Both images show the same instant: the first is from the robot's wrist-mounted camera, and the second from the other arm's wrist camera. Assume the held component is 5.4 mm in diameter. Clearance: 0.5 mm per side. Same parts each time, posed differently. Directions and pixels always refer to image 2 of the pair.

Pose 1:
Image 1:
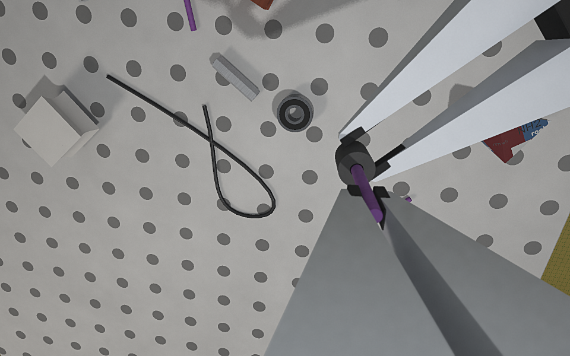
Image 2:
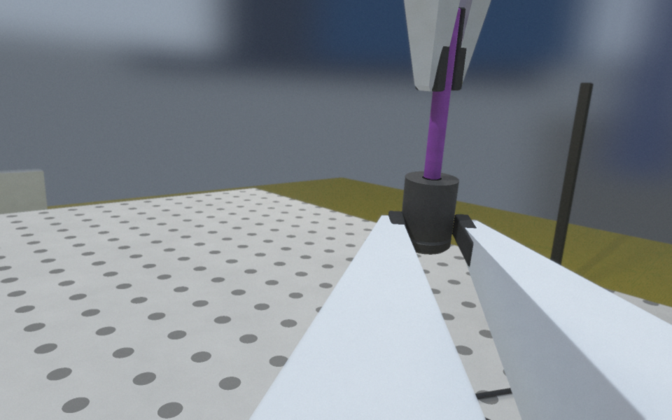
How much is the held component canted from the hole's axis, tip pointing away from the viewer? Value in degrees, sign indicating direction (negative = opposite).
0
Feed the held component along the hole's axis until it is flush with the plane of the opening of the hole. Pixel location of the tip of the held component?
(431, 177)

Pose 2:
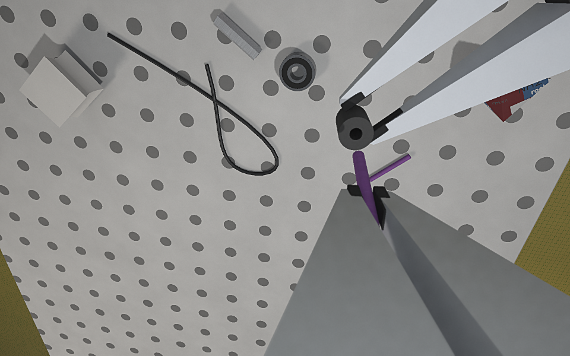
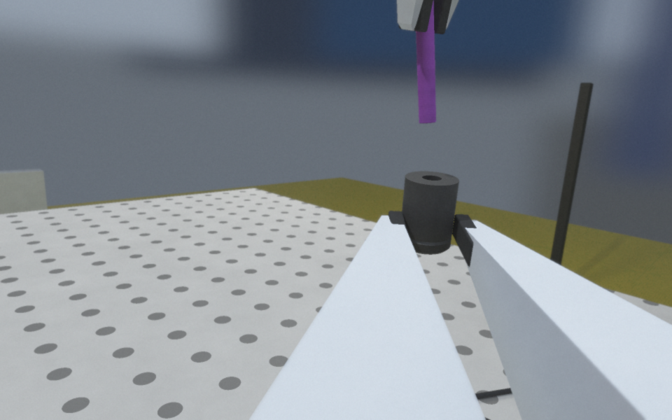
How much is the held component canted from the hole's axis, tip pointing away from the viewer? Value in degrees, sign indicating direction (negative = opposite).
-4
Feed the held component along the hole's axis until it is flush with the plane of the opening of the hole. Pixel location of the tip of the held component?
(422, 175)

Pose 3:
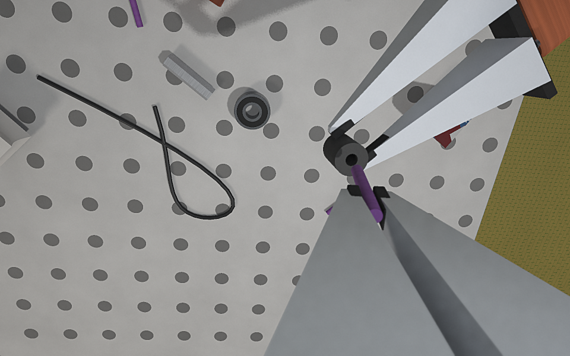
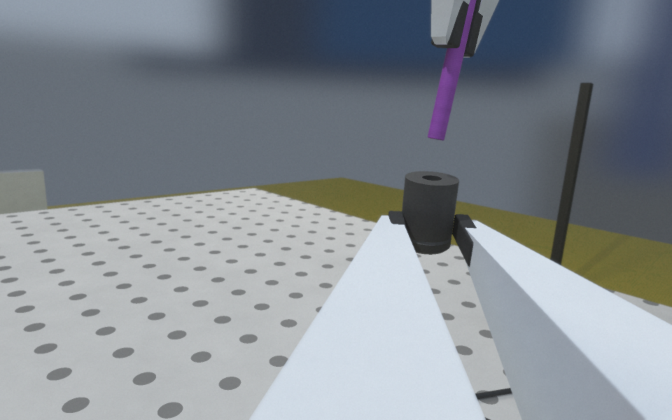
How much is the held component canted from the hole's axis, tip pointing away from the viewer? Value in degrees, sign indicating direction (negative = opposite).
-11
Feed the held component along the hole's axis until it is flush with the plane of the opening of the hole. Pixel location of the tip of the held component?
(431, 176)

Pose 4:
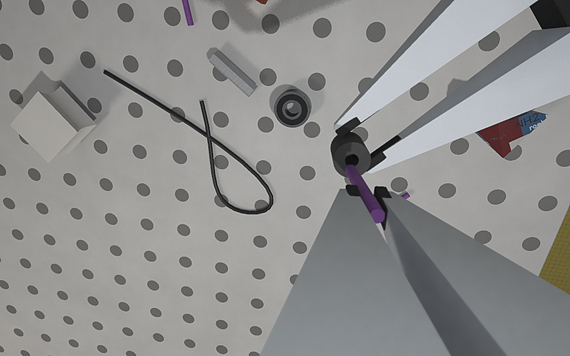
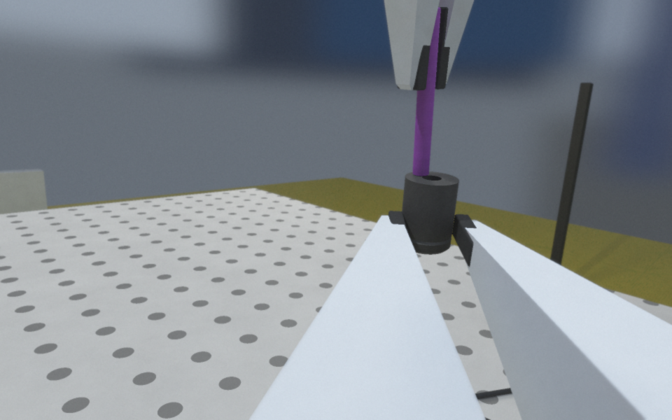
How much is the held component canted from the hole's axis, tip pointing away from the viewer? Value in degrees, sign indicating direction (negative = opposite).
4
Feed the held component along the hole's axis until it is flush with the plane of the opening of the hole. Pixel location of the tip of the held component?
(420, 175)

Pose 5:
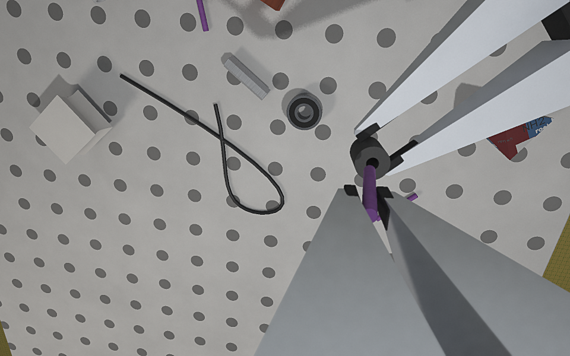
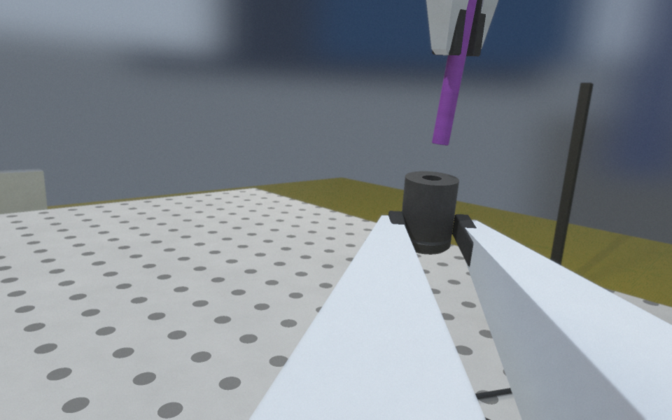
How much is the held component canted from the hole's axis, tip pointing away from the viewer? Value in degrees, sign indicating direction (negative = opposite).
-8
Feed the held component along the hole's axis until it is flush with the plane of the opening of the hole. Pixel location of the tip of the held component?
(436, 176)
